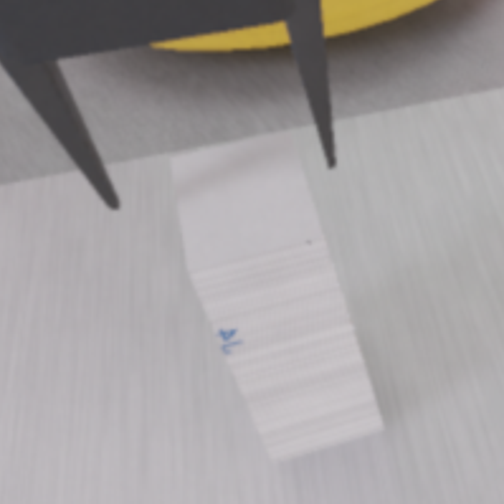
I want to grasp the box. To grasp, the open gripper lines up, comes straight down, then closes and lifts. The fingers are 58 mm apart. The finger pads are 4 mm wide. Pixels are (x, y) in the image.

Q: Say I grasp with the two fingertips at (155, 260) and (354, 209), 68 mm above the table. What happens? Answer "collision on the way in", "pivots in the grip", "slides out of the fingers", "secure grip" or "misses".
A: secure grip
